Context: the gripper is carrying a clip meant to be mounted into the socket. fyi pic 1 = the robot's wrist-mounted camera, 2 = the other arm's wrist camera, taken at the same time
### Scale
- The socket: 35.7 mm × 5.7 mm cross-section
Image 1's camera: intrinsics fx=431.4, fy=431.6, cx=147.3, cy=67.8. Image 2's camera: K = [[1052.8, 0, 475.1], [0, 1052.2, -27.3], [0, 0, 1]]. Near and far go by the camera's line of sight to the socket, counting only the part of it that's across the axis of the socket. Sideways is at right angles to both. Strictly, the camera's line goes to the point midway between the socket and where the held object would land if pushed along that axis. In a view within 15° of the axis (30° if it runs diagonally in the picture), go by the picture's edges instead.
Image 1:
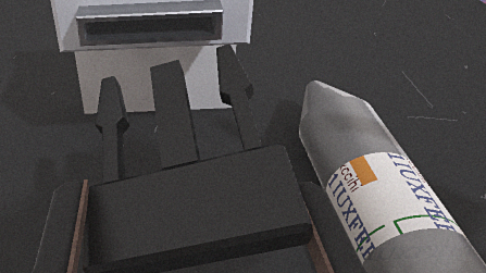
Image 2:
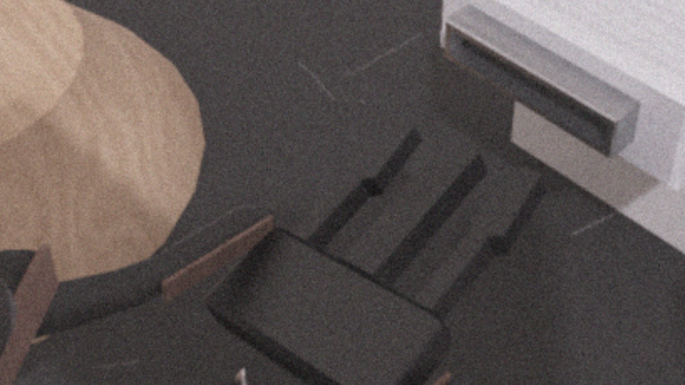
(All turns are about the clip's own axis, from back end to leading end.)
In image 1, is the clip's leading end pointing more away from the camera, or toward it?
away
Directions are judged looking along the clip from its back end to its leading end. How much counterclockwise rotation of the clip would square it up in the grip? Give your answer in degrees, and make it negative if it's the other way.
-17
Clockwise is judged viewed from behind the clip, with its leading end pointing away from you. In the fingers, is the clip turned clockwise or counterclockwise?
counterclockwise
